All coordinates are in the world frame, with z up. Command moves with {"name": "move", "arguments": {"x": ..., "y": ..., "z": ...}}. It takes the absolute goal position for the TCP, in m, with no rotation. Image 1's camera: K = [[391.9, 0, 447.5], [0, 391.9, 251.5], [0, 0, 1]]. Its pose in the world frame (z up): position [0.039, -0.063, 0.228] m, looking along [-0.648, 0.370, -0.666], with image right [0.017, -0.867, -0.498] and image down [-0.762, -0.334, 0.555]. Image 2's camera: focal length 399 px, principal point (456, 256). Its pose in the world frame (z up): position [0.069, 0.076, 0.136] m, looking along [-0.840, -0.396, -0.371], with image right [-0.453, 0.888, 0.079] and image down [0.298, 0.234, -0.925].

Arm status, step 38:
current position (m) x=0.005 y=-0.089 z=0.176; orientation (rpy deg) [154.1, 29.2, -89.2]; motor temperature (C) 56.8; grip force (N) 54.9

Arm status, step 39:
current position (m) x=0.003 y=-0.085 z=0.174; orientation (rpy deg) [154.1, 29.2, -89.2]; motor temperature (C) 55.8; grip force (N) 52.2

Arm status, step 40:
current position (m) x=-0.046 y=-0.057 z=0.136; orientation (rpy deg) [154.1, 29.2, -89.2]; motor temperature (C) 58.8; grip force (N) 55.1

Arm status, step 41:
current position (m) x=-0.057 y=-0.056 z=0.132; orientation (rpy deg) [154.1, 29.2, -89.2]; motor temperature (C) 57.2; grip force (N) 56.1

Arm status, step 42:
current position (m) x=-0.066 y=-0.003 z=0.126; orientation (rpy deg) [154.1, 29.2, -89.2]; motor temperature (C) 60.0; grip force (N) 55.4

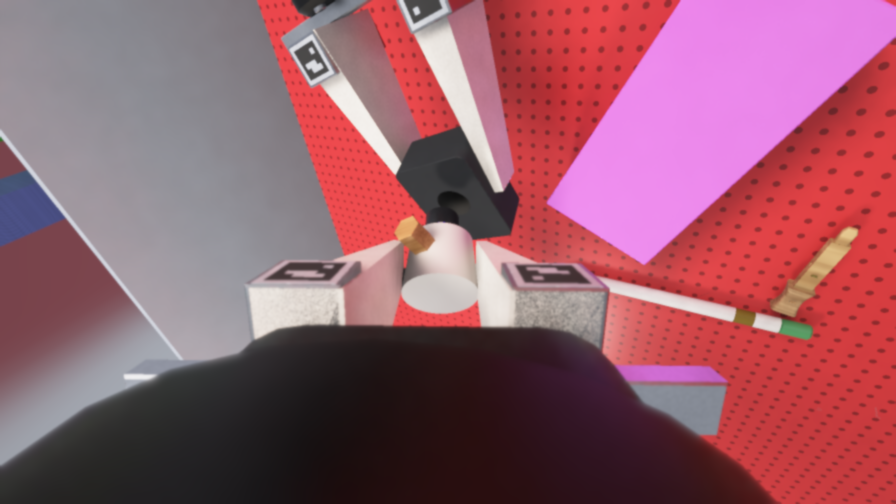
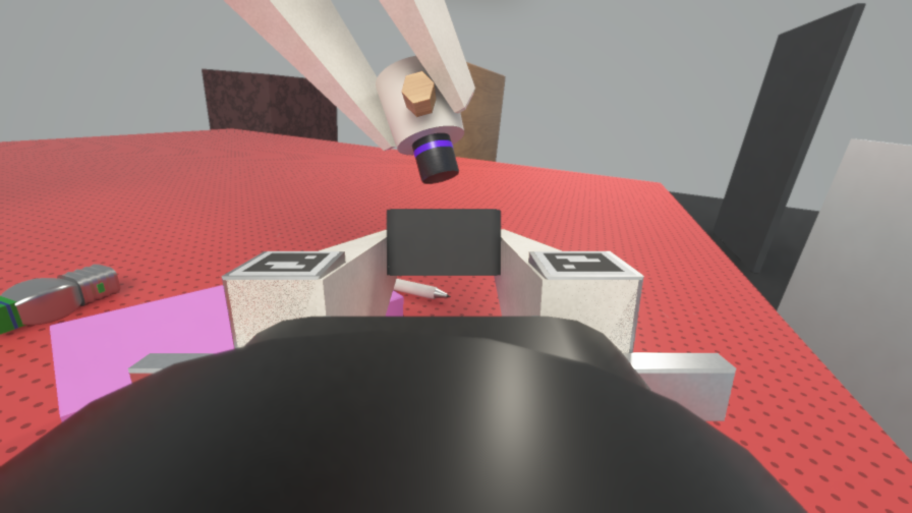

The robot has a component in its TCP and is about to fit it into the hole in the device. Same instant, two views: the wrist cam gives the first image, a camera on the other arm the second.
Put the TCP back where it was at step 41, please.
{"name": "move", "arguments": {"x": -0.057, "y": -0.056, "z": 0.132}}

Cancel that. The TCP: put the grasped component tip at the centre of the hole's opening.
{"name": "move", "arguments": {"x": -0.067, "y": -0.001, "z": 0.112}}
